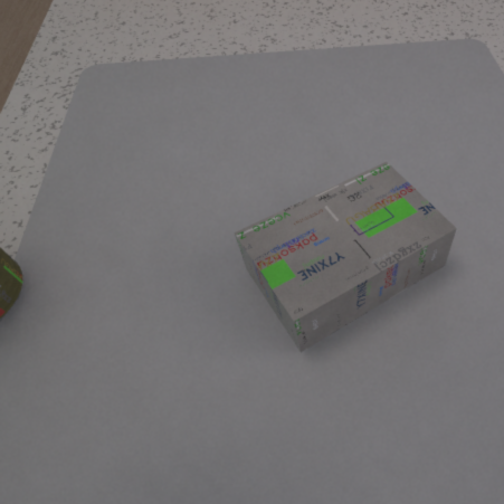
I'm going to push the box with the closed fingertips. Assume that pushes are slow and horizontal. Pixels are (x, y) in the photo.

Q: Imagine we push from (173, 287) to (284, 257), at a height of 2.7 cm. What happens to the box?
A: It slides along with almost no turn.
